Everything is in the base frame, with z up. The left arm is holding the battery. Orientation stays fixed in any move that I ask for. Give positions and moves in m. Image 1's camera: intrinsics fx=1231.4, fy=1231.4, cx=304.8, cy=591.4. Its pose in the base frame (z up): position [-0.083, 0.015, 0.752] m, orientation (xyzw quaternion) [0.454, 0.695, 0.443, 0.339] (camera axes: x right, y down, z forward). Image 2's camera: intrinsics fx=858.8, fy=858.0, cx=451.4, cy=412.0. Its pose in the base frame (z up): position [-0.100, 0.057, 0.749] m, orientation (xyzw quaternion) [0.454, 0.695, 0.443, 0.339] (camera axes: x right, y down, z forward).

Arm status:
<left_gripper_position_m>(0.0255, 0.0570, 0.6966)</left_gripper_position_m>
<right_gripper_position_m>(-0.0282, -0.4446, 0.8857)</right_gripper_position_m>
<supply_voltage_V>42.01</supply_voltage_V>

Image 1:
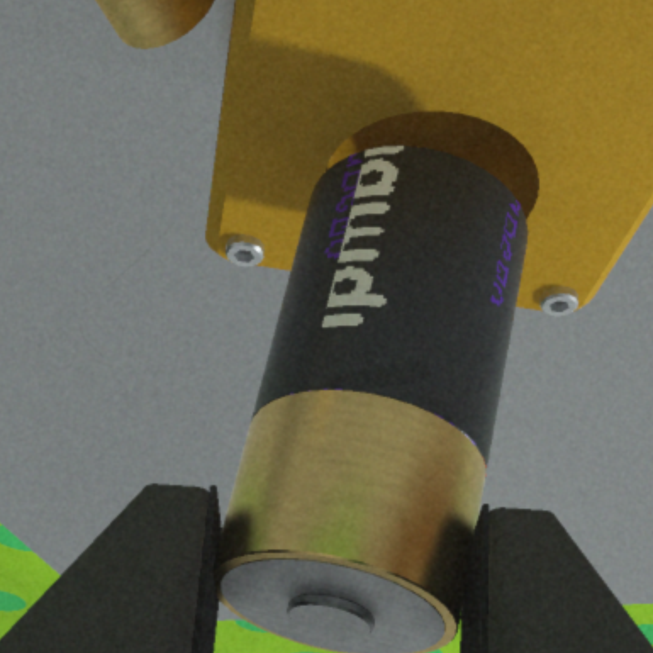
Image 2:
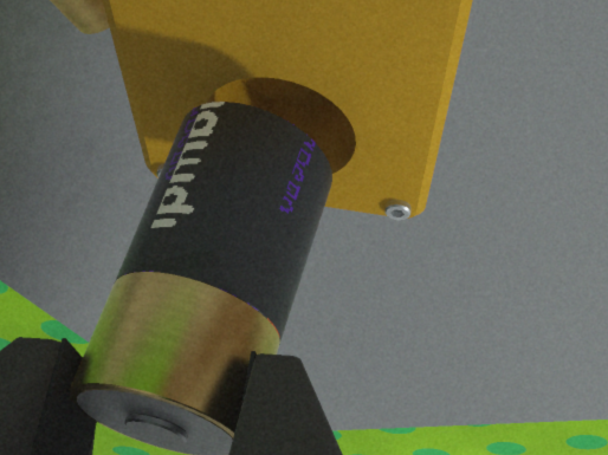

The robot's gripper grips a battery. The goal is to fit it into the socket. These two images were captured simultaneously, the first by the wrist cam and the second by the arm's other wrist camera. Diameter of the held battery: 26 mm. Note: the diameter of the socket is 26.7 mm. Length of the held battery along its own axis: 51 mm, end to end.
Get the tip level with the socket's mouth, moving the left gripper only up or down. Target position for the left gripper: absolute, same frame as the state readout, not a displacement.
(0.0255, 0.0570, 0.6874)
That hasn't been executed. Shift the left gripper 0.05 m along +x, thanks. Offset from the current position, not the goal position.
(0.0500, 0.0000, 0.0000)
